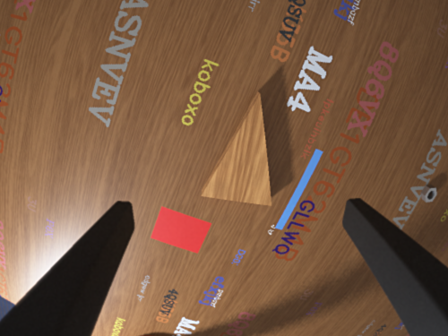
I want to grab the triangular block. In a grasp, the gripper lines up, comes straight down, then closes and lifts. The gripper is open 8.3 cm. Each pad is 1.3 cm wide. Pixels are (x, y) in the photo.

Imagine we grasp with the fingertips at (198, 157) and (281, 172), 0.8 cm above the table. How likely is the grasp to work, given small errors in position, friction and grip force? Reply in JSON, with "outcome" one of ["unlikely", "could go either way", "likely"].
{"outcome": "likely"}
